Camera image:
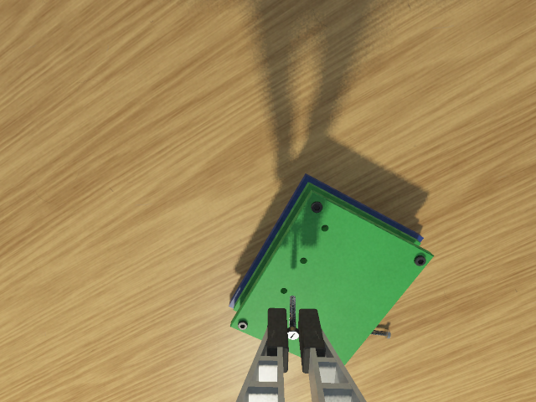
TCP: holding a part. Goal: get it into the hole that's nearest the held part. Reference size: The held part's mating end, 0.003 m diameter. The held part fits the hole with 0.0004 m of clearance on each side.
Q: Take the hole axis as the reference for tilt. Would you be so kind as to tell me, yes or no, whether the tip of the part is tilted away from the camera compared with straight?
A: No
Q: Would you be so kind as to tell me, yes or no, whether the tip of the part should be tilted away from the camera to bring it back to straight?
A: Yes
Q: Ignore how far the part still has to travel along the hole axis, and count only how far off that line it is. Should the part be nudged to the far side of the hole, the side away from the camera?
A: Yes
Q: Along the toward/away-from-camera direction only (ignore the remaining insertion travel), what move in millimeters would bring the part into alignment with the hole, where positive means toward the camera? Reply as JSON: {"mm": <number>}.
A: {"mm": -3.2}
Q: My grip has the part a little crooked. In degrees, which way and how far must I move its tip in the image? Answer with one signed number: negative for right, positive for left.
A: 3.9°
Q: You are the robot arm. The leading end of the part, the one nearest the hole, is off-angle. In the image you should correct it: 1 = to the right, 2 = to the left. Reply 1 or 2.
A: 2
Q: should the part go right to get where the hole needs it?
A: no
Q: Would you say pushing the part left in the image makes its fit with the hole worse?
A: No
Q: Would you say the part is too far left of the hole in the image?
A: No
